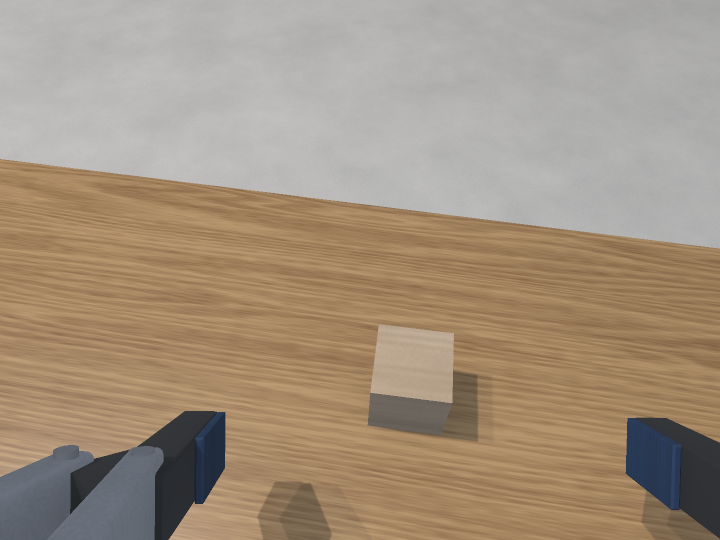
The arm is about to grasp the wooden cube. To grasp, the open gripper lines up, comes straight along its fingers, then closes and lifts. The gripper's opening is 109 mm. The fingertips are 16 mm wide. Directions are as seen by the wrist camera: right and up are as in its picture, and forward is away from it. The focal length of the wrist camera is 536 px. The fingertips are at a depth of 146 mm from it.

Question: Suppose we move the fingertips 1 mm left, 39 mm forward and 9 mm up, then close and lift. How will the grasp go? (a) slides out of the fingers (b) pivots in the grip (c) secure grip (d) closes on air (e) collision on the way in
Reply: c

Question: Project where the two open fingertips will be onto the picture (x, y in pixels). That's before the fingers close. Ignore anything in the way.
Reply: (251, 378) and (567, 383)

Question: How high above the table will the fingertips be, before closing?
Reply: 15 mm
